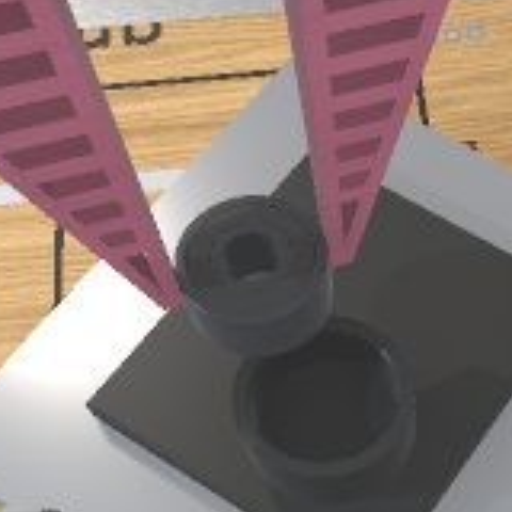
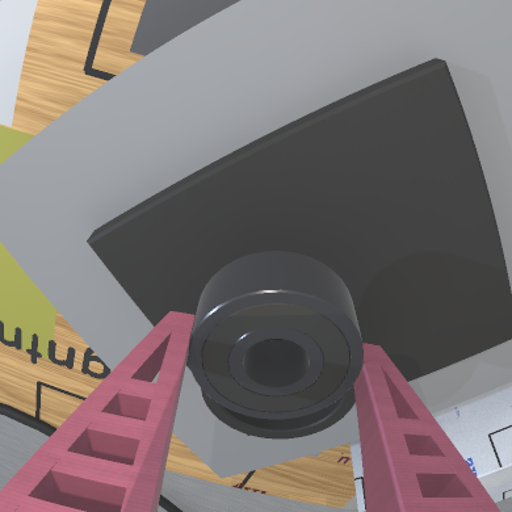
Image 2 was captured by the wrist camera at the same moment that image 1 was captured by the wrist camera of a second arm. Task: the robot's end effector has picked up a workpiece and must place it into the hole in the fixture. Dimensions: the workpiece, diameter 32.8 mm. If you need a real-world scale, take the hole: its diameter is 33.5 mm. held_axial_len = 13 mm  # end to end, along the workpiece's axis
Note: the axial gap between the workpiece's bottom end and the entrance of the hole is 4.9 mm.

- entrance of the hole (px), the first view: [323, 393]
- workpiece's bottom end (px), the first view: [261, 294]
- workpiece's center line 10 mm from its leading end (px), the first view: [253, 266]
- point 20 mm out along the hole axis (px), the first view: [313, 344]
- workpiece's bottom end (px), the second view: [275, 319]
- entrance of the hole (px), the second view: [280, 390]
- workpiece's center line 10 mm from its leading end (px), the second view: [275, 351]
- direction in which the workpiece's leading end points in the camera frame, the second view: [0.04, -0.56, 0.83]
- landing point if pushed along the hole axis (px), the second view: [275, 305]
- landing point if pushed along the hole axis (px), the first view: [264, 307]

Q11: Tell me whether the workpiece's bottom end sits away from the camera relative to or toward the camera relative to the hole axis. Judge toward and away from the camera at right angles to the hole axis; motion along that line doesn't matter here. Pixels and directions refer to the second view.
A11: toward

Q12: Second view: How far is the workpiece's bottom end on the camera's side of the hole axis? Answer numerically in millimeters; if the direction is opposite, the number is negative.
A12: 27

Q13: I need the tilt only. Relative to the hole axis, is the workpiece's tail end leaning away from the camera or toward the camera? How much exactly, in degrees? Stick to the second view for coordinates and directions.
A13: 0°
